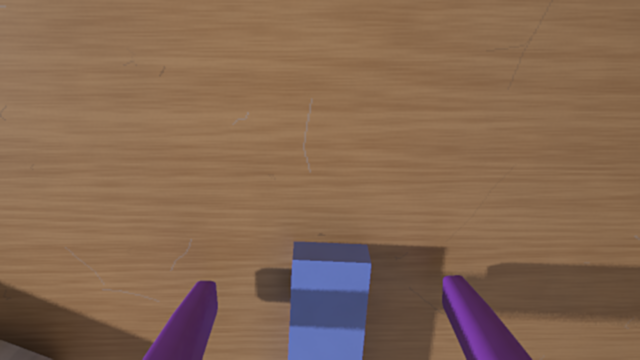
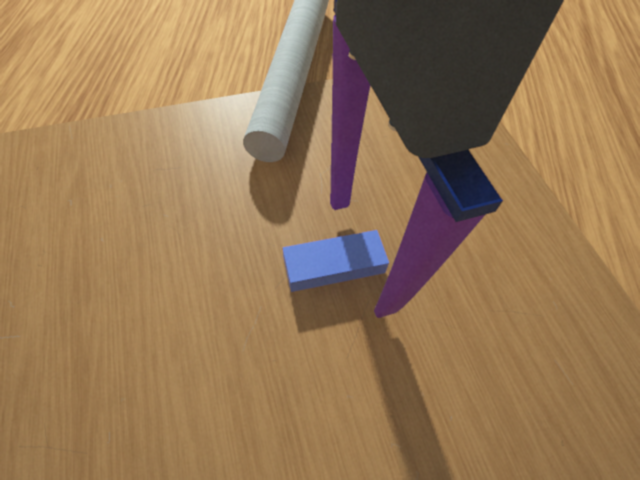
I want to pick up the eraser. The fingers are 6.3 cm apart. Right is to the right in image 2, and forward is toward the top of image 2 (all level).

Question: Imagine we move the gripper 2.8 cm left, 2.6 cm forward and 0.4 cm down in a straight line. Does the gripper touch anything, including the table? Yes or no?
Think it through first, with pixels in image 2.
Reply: Path of the gripper's tip: (360, 254) to (309, 217)
Height above the table: 0.7 cm to 0.3 cm
After 2.7 cm, a finger hits the eraser at (351, 274).
Answer: Yes
